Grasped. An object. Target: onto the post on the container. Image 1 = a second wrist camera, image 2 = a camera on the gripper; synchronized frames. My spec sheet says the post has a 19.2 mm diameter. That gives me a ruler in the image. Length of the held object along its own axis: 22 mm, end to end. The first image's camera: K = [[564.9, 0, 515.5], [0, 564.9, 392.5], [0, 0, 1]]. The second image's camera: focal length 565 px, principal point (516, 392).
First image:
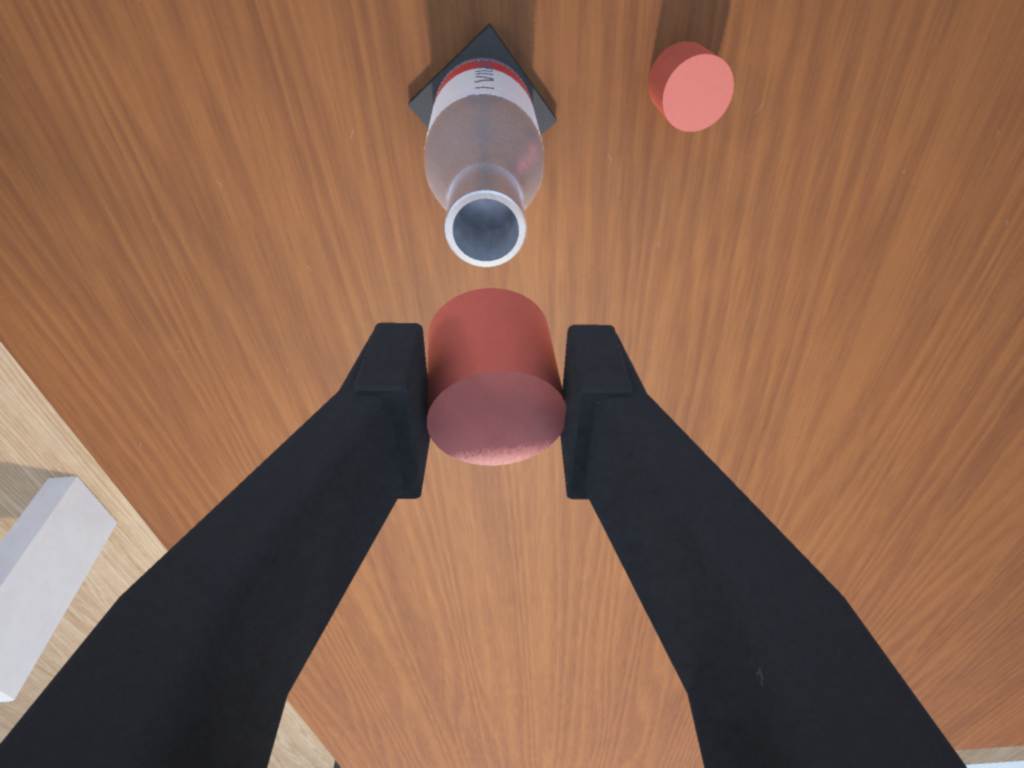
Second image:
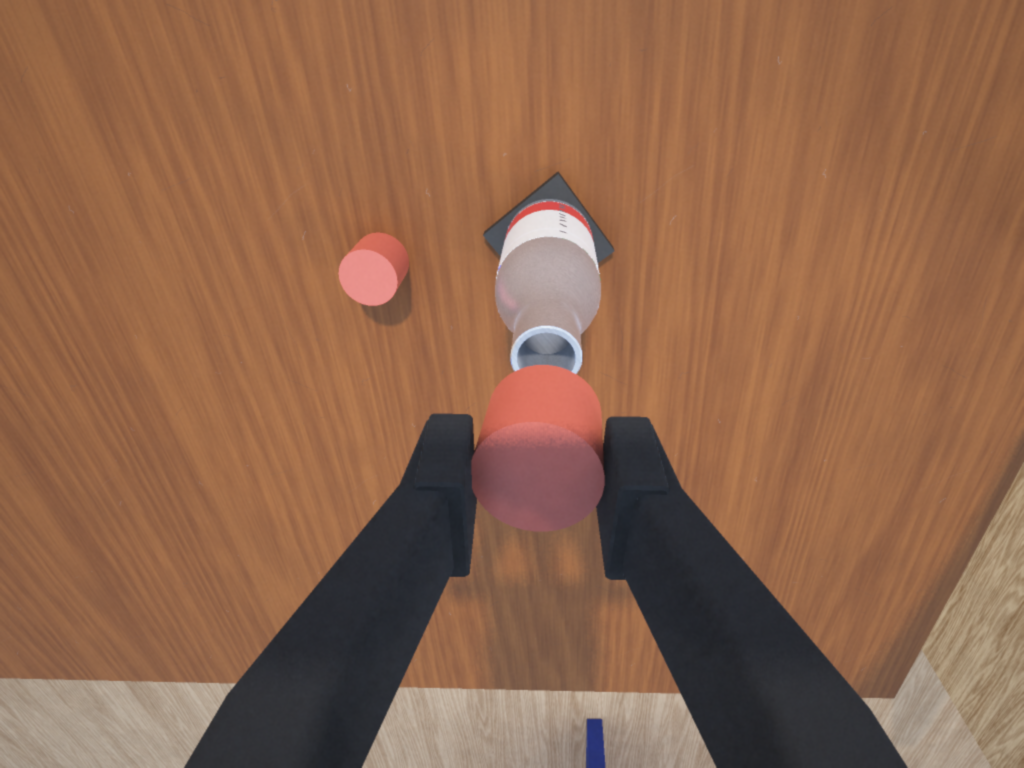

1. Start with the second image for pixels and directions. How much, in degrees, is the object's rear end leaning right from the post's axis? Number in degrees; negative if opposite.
-3
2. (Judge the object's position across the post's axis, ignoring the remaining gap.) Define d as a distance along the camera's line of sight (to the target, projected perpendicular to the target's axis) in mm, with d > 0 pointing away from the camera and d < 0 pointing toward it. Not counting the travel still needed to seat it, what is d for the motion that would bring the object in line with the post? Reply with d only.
6
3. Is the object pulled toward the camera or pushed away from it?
pulled
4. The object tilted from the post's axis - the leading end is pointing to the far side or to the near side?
Far side
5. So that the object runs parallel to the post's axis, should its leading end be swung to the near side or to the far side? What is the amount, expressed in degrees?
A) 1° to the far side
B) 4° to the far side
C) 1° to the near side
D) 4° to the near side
D
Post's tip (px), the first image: (485, 231)
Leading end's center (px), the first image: (488, 337)
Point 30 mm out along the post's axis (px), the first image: (487, 299)
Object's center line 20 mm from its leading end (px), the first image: (496, 412)
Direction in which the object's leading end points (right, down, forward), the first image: [-0.10, -0.71, 0.70]
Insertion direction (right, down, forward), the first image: [-0.05, -0.66, 0.75]
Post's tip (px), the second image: (546, 359)
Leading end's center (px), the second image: (544, 415)
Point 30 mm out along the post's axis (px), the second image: (544, 425)
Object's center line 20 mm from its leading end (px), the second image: (537, 472)
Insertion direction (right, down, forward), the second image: [0.06, -0.54, 0.84]
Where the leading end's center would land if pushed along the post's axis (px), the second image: (546, 339)
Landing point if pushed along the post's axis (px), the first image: (487, 254)
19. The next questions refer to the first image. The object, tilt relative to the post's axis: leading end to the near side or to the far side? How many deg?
Near side, 4°
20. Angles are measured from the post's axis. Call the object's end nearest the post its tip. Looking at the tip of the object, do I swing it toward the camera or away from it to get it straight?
Away
